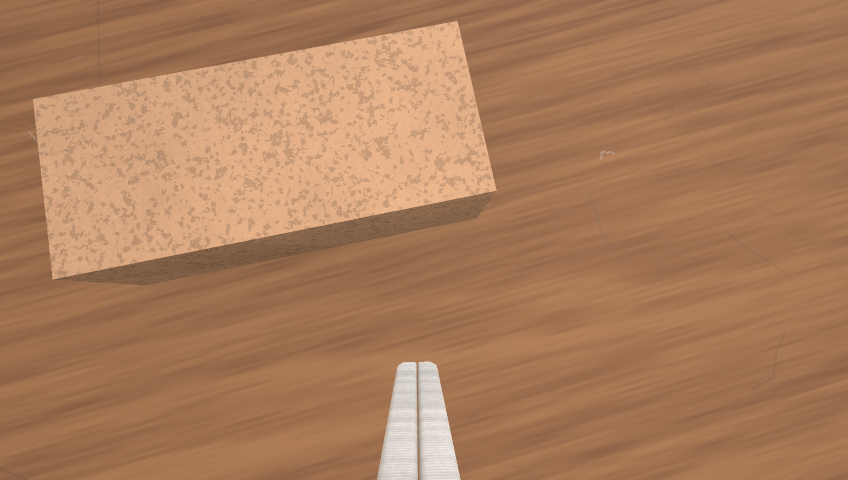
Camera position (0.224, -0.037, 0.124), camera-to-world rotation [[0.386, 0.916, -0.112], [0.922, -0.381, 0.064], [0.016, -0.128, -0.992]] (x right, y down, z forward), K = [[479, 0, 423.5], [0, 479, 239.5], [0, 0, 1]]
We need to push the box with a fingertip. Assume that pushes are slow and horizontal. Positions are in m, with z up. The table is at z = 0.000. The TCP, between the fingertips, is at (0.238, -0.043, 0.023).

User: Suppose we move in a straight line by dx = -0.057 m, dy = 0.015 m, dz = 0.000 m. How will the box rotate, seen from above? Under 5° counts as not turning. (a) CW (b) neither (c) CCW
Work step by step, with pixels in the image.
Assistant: The push goes from (417, 374) to (380, 103).
In the image, it goes mostly up.
The center of mass is at (285, 166). Projected to the push's height, it's at (276, 158).
The push's line passes right of the center of mass.
Pushing up, right of the center of mass, turns it counterclockwise.
Answer: c

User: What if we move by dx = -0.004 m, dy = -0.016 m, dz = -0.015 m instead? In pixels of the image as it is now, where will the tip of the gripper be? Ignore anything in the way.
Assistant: (347, 376)
